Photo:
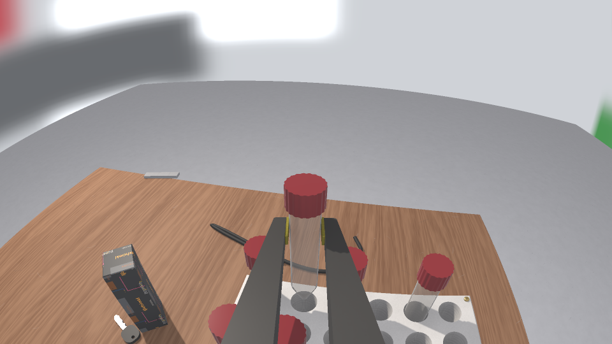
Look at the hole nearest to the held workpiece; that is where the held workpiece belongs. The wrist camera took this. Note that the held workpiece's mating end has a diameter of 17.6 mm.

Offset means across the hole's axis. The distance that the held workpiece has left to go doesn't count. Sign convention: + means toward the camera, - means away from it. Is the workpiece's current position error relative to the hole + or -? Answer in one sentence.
The error is +.
